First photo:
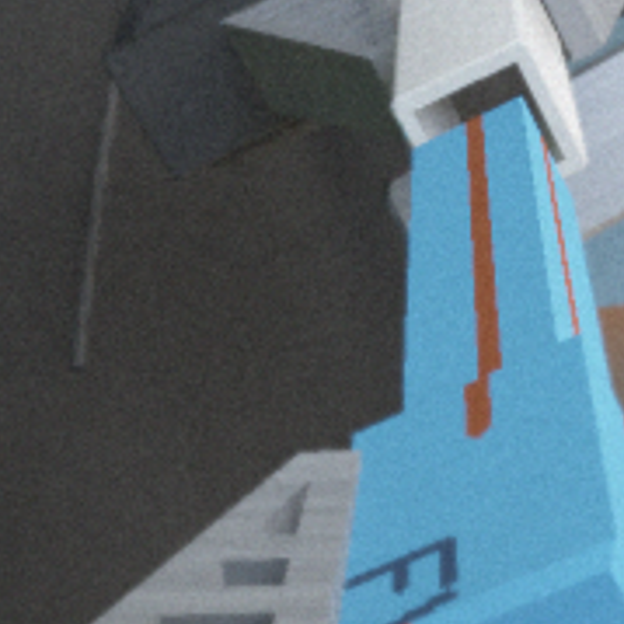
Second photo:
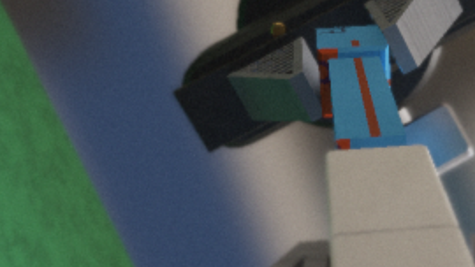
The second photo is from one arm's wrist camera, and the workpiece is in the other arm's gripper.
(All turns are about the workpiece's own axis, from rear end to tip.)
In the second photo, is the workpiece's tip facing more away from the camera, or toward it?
toward
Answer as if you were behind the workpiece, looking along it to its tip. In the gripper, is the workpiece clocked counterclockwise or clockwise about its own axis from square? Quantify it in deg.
counterclockwise, 24.2 degrees
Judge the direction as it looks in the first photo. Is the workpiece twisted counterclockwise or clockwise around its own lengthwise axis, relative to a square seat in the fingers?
counterclockwise
